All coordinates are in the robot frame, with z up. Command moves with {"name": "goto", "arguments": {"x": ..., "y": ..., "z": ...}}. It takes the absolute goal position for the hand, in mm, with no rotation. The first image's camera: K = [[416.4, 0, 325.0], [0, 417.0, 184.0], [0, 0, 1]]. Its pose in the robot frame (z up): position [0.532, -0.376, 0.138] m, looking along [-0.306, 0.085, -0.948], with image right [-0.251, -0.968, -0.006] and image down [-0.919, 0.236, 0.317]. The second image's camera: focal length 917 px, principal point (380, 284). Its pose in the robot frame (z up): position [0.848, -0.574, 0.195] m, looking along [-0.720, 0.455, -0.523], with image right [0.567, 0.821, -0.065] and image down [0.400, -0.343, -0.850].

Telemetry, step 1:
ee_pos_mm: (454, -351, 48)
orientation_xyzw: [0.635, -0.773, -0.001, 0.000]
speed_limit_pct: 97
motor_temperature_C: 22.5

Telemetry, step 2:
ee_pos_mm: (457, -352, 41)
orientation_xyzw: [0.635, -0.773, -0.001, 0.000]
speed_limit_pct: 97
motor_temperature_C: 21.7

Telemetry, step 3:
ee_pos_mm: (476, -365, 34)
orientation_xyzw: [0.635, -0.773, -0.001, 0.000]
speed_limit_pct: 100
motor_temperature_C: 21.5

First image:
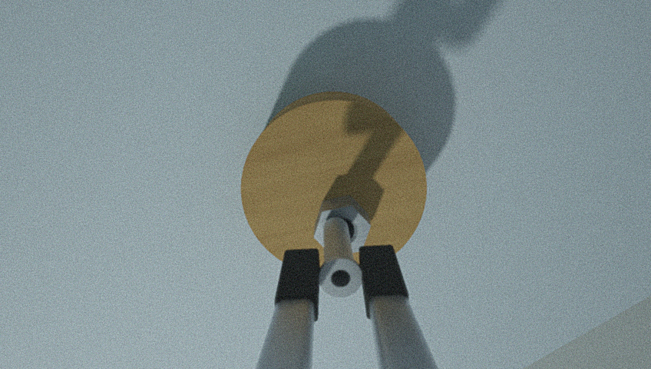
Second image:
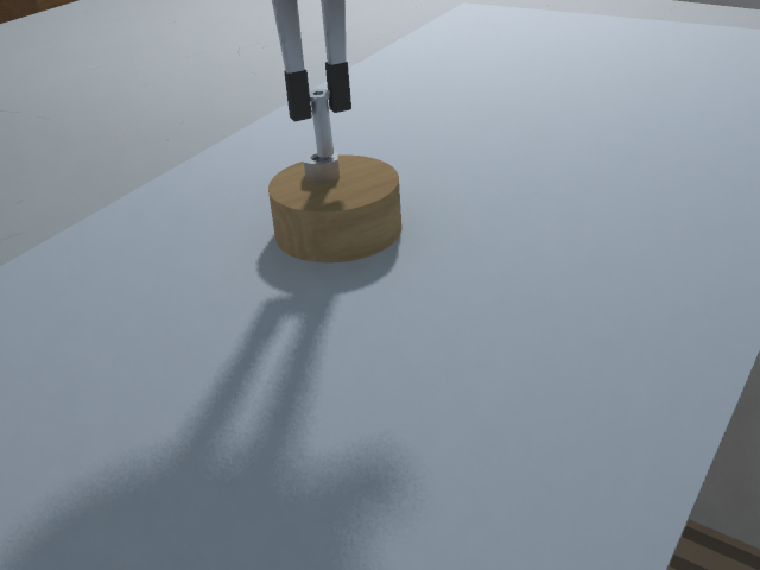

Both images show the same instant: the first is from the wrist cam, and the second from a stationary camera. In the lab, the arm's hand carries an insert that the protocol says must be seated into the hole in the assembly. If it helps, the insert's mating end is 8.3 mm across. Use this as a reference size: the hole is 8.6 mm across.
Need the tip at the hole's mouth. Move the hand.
{"name": "goto", "arguments": {"x": 474, "y": -367, "z": 32}}
